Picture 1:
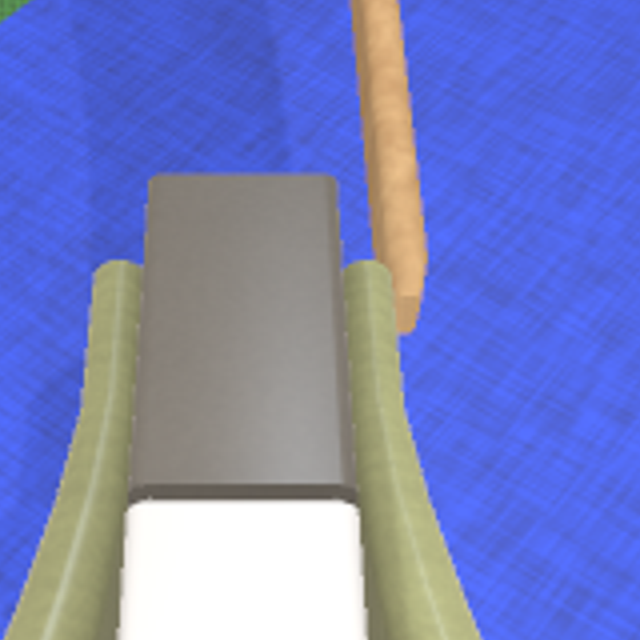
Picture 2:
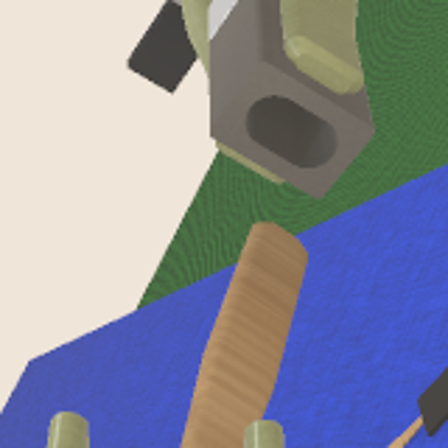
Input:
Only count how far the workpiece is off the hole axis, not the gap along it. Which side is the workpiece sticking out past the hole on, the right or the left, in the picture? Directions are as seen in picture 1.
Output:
right

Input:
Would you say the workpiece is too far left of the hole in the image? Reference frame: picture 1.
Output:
No

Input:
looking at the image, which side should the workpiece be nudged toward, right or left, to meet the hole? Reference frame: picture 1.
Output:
left

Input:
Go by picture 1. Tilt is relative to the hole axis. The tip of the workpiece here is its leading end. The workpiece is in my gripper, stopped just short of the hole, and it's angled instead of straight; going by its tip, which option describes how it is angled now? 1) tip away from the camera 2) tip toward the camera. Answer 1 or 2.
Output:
1

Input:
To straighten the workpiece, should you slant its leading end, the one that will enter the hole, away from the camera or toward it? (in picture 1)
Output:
toward

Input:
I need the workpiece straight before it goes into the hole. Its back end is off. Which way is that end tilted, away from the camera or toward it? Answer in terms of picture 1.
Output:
Toward the camera.

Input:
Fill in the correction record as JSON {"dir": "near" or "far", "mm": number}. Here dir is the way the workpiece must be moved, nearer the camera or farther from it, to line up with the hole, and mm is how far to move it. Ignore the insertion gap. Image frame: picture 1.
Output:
{"dir": "near", "mm": 10.1}

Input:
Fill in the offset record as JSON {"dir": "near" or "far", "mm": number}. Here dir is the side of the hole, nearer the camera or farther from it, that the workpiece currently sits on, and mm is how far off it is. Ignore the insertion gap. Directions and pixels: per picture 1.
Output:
{"dir": "far", "mm": 10.1}

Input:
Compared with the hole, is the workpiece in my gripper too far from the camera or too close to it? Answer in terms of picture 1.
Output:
It's too far from the camera.
